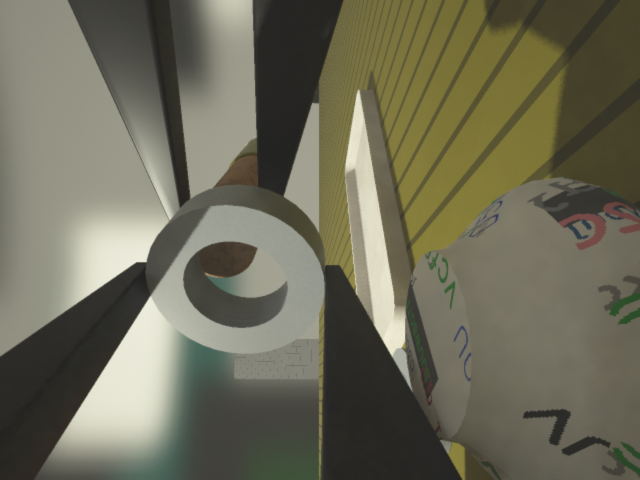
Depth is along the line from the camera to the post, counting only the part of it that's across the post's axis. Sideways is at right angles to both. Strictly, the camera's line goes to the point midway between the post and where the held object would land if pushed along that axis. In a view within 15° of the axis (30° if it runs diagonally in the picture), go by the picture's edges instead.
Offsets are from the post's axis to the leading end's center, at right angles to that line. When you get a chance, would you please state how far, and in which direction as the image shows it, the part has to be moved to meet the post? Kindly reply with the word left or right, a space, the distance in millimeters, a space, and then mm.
left 9.6 mm
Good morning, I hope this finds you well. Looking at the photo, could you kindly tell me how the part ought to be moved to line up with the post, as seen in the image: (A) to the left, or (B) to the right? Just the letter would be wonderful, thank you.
A
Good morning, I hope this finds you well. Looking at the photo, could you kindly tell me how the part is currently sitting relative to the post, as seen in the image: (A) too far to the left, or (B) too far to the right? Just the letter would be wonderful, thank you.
B
